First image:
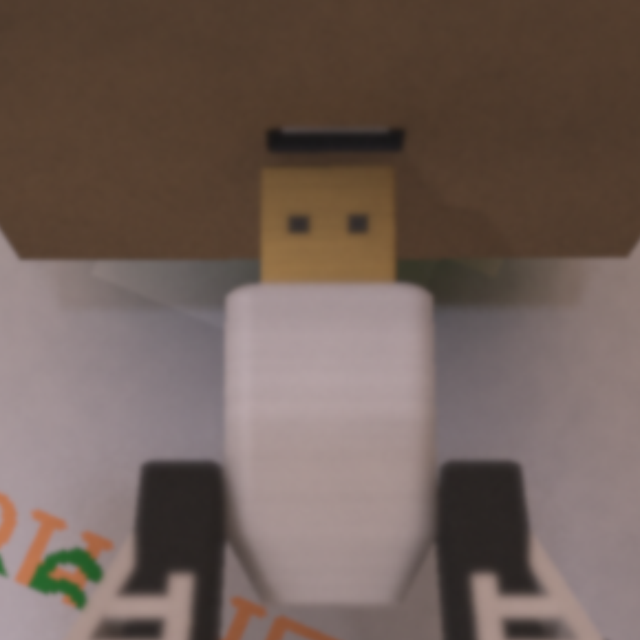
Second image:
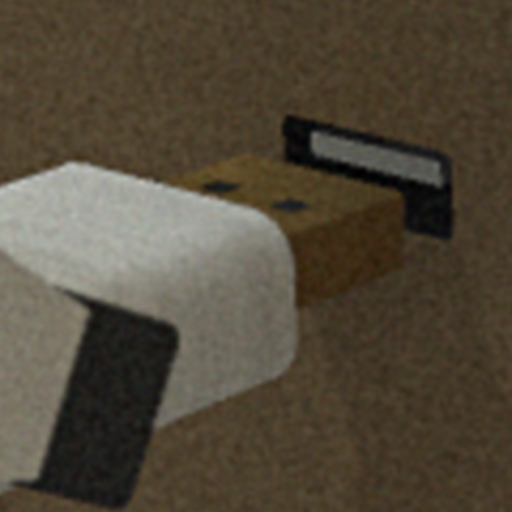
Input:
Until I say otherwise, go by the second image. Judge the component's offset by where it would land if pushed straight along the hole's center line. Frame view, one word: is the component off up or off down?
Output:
down
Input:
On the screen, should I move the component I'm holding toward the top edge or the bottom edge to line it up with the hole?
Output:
top
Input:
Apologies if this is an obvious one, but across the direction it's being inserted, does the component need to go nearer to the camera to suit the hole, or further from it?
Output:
nearer
